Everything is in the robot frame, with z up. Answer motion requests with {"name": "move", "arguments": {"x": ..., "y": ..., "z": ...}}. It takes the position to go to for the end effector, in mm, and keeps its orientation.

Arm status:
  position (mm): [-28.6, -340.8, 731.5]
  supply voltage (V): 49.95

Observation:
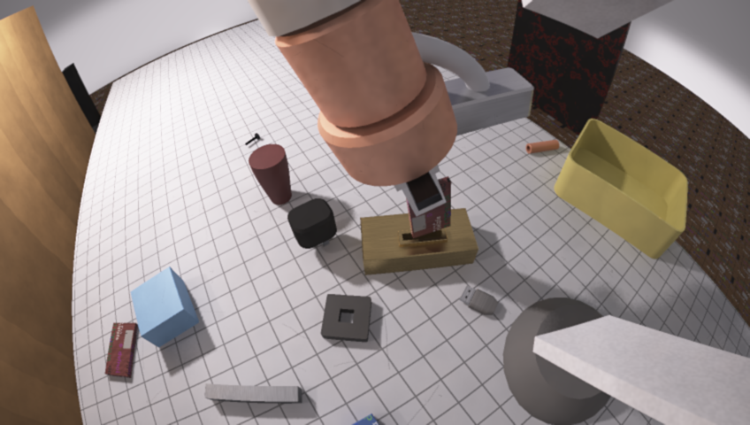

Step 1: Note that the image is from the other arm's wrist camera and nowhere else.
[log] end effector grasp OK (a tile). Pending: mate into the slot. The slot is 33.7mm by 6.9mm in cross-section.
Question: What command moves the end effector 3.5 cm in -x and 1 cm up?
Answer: {"name": "move", "arguments": {"x": -63.6, "y": -340.8, "z": 741.5}}
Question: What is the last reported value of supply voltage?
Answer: 49.95 V
